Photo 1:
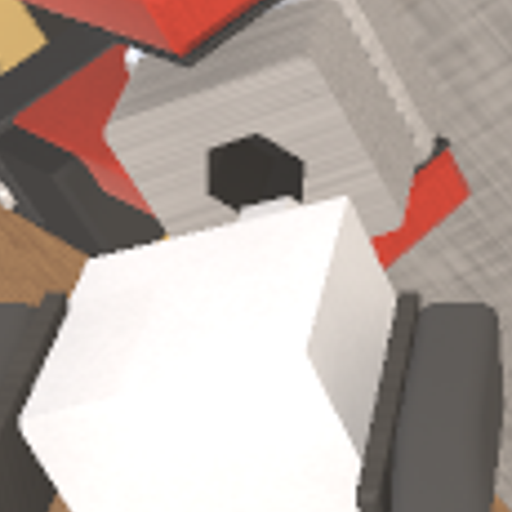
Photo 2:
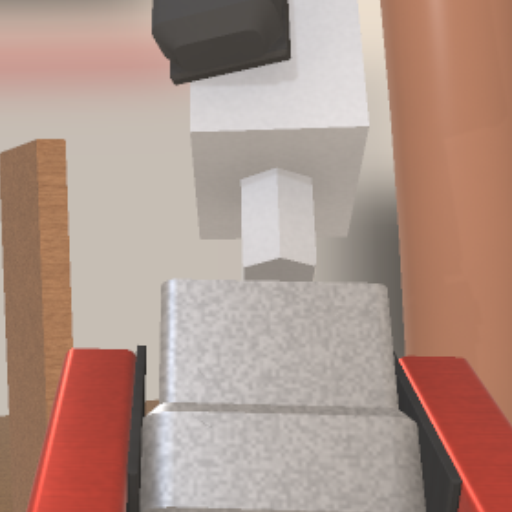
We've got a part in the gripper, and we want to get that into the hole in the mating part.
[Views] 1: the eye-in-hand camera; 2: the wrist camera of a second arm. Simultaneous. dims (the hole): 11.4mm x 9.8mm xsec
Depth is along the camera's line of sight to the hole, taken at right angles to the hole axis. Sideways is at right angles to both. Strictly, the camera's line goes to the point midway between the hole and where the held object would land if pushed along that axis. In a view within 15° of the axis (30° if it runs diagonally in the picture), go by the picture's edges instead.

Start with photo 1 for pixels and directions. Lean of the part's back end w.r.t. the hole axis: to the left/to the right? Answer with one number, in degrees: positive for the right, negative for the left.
0.0
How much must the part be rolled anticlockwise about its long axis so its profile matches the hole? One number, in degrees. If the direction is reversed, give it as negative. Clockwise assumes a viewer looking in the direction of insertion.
+5.0
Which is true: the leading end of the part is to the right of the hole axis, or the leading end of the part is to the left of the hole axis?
right
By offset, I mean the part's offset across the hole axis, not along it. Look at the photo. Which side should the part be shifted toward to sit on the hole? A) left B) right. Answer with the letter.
A
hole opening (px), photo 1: [255, 177]
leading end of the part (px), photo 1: [283, 233]
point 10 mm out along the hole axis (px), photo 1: [235, 235]
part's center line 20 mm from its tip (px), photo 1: [241, 366]
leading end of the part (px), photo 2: [278, 275]
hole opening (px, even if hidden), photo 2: [263, 328]
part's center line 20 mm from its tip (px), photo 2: [273, 133]
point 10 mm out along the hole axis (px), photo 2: [260, 247]
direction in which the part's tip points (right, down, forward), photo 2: [-0.03, 0.90, -0.44]
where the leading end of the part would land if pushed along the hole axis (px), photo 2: [281, 341]
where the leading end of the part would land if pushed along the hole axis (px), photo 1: [298, 185]
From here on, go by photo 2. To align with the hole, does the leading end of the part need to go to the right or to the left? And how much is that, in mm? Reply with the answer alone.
2.0 mm left
